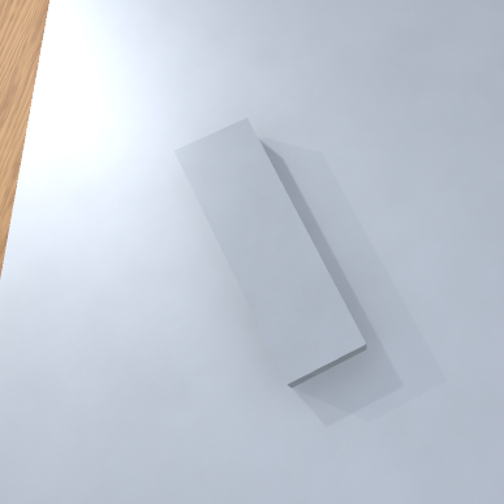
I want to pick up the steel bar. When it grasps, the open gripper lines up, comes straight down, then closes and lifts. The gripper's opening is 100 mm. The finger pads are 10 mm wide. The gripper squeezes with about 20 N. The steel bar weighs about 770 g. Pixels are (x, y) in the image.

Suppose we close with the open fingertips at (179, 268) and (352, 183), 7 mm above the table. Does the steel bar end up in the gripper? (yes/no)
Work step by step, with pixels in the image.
Way in: clear.
The fingers overlap it by 10 mm from their tips.
Width at the pads: 41 mm
Once gripped, the pads press on it head-on.
Weight: about 770 g
Center of mass: (269, 249), 13 mm horizontally from the middle of where it's gripped
The pads can hold that.
Answer: yes
